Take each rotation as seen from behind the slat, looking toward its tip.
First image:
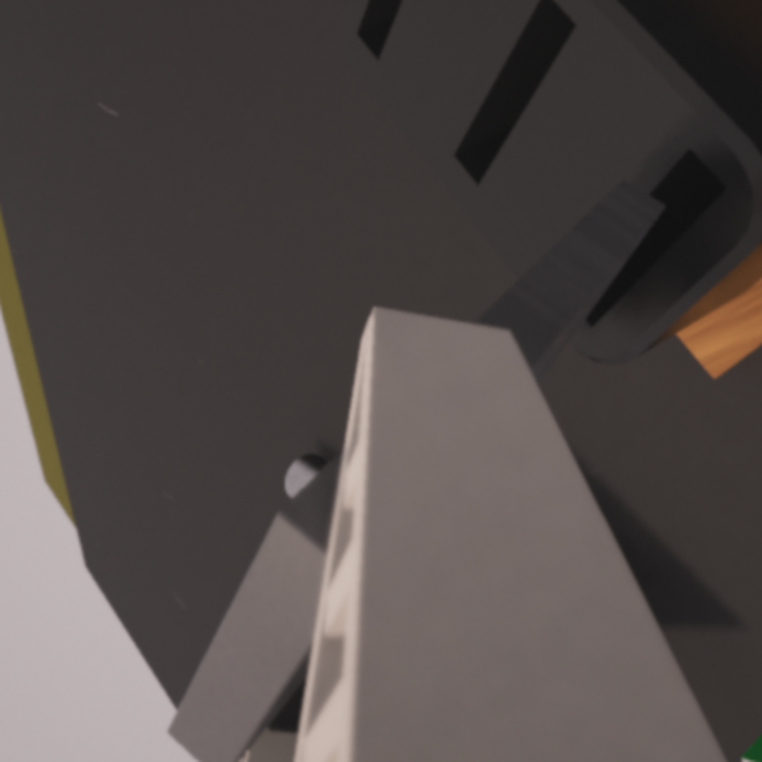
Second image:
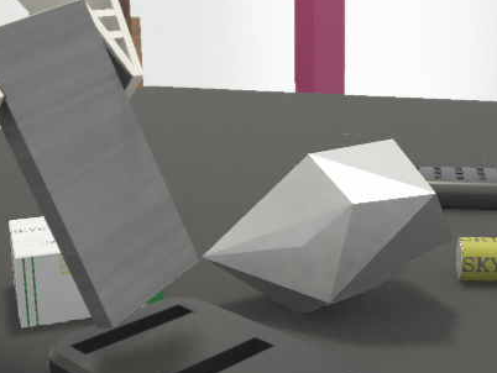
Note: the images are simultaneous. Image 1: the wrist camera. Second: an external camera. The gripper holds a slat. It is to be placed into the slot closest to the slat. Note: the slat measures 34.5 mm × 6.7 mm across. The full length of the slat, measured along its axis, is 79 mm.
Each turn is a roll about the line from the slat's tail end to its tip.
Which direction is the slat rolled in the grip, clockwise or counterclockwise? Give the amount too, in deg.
1.8° clockwise

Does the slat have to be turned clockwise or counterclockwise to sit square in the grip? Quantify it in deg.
1.8° counterclockwise
